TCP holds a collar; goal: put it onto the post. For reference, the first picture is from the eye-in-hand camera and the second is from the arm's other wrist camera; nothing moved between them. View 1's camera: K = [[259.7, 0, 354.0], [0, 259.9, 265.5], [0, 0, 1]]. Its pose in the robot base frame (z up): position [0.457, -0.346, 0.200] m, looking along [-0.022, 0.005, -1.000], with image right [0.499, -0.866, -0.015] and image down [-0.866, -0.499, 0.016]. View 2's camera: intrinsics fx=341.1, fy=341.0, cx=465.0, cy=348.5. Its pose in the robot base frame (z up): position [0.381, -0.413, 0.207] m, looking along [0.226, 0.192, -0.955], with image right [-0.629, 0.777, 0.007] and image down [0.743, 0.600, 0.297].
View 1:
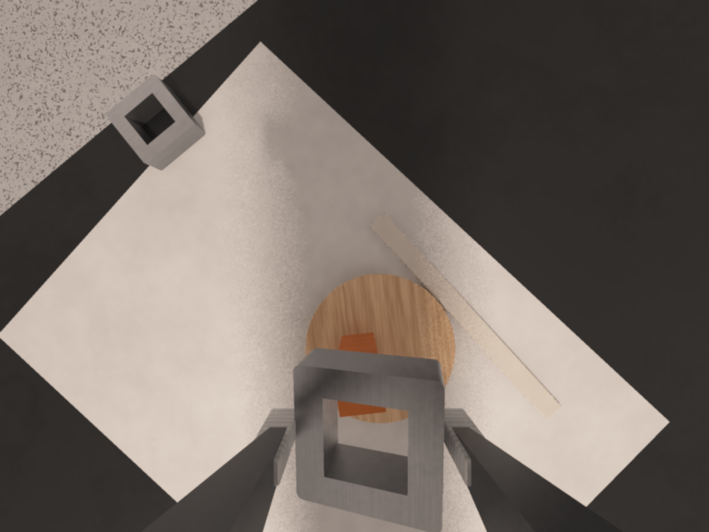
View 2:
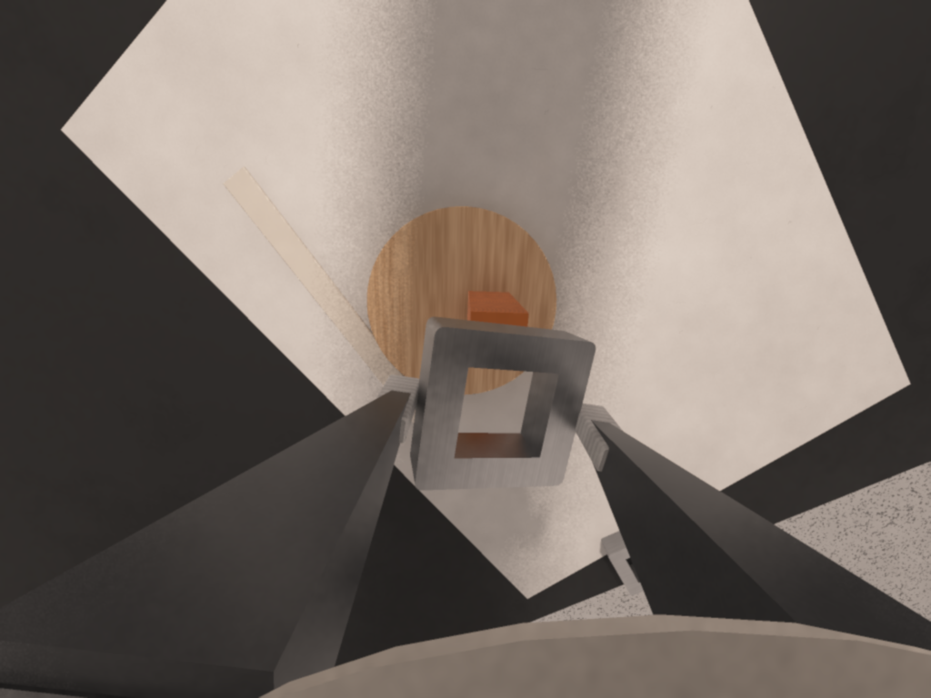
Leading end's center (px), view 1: (372, 415)
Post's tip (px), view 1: (359, 391)
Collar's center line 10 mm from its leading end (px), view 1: (366, 434)
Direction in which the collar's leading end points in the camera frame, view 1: [0.25, -0.08, 0.97]
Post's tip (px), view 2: (498, 340)
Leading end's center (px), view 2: (490, 395)
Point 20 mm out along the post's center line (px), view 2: (503, 355)
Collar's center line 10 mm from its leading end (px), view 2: (500, 408)
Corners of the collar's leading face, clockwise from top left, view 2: (427, 315), (569, 331), (540, 459), (409, 460)
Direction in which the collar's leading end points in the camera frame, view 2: [-0.25, -0.26, 0.93]
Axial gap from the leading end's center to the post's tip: 34.8 mm
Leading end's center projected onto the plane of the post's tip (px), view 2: (483, 359)
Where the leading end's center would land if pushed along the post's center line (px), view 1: (368, 373)
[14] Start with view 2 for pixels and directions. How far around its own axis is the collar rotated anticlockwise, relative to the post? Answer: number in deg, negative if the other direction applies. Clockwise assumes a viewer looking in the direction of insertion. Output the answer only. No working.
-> -7
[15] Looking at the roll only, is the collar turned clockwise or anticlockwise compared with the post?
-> Clockwise
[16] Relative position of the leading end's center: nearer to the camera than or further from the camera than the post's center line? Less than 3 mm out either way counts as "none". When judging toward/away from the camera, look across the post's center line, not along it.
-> Further
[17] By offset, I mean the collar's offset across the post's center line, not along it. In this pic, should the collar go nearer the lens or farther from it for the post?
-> Nearer
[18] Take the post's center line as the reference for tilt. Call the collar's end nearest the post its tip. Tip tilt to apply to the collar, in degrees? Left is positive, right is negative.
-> -14°
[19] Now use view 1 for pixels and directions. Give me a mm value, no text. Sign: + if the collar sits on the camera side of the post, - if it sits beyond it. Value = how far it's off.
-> 8.8
